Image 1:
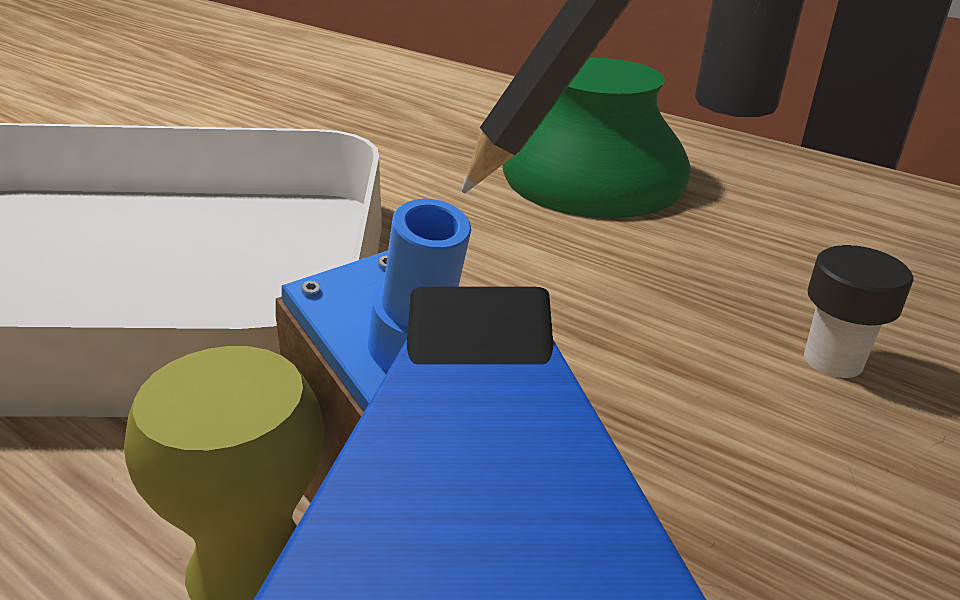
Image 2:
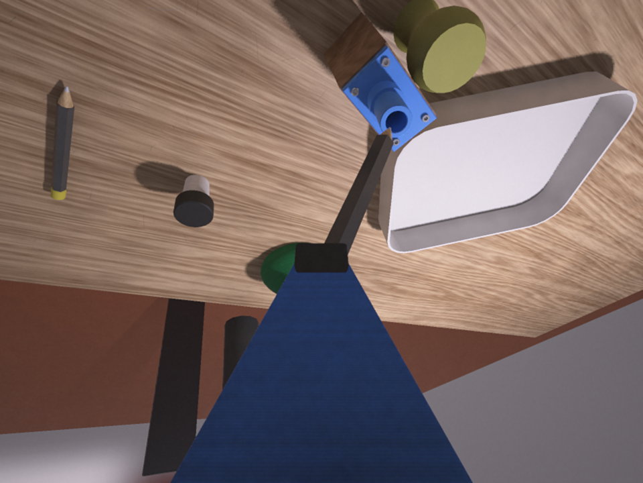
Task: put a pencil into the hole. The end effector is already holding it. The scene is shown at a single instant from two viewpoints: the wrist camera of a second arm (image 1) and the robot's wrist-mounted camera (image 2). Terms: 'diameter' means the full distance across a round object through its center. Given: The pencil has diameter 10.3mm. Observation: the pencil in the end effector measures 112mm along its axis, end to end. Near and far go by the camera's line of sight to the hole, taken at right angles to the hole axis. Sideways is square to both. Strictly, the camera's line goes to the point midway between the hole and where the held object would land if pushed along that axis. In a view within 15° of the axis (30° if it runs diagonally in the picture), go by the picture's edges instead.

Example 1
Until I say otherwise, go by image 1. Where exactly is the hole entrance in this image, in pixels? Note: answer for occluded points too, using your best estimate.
(432,222)
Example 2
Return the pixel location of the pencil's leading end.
(463,191)
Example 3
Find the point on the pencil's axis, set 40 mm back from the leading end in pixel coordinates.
(579,28)
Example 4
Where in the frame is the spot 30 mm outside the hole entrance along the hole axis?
(454,100)
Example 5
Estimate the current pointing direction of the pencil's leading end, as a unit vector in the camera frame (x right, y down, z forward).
[-0.54, 0.68, 0.49]
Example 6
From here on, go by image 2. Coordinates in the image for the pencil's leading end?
(389,128)
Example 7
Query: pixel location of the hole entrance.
(396,122)
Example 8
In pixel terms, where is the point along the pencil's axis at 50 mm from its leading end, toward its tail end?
(361,190)
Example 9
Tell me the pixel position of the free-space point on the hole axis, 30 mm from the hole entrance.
(408,145)
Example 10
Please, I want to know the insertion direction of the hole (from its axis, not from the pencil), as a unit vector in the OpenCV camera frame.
[-0.01, -0.65, 0.76]
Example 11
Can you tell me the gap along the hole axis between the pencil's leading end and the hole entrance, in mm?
10 mm
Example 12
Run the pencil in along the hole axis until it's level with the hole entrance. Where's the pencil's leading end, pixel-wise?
(386,121)
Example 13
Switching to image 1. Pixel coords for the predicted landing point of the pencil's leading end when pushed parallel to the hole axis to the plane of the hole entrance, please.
(455,228)
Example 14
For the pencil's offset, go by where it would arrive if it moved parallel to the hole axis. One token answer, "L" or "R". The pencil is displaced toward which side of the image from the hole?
R
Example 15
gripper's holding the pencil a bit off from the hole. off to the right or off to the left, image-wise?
to the right
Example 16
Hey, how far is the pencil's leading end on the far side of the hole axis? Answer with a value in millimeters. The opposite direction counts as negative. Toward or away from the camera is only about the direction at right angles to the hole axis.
-1
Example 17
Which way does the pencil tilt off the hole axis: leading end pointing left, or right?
Left
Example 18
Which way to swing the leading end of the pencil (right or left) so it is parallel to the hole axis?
Right
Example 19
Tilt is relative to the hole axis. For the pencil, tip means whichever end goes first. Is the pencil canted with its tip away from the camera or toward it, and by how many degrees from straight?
Tip toward the camera, 10°
